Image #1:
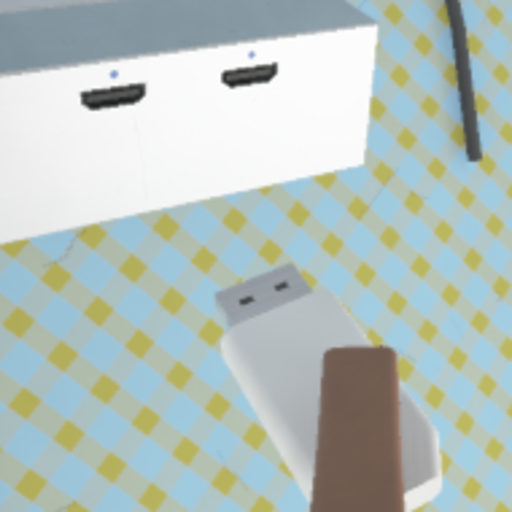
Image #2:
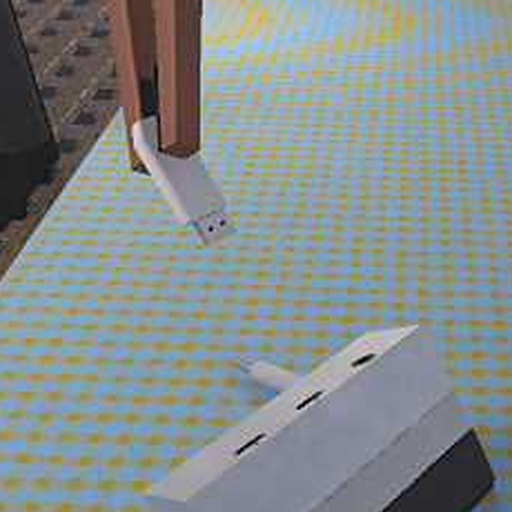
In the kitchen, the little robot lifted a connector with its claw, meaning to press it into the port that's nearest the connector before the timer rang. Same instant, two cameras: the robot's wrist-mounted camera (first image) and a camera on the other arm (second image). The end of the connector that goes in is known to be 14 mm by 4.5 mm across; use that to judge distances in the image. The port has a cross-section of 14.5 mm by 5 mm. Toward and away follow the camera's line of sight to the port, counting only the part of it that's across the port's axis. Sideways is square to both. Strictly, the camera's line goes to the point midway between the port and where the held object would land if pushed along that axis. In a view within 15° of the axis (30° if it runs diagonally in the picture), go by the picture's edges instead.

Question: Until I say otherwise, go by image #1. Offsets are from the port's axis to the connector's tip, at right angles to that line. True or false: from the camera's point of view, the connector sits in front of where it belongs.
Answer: False
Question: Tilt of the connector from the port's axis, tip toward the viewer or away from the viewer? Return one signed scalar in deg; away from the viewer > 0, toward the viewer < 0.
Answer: -6.1
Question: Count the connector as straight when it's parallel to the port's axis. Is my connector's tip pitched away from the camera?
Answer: No.
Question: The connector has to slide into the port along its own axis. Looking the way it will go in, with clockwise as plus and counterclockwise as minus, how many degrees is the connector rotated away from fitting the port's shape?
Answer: -9.4°
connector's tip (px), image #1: (253, 286)
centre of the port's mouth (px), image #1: (114, 97)
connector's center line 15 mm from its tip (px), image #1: (295, 348)
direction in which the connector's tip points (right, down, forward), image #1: [-0.51, -0.54, 0.67]
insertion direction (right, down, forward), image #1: [-0.52, -0.43, 0.73]
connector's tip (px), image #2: (220, 239)
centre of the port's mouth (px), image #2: (309, 399)
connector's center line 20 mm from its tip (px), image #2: (189, 188)
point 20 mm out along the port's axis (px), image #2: (286, 355)
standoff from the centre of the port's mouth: 68 mm
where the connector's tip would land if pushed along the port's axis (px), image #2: (304, 399)
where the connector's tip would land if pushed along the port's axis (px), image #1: (114, 114)
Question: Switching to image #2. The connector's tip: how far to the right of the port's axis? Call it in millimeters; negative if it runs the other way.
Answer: -2
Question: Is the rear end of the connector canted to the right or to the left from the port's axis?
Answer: left
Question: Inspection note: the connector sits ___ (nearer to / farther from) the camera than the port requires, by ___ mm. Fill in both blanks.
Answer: Farther from, 4 mm
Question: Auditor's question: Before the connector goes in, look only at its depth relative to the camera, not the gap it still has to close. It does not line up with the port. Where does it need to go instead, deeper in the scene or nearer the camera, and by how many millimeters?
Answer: Nearer the camera, 4 mm
